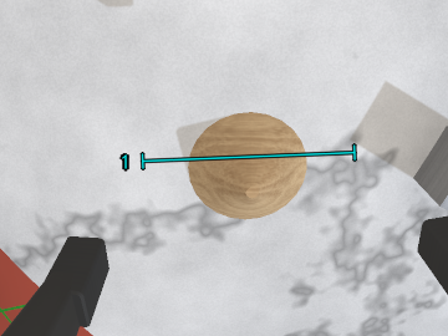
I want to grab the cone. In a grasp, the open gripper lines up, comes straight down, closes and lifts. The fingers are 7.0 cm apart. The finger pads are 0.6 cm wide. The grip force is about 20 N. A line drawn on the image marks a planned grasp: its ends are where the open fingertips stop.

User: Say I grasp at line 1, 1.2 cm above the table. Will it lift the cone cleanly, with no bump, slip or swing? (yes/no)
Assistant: no
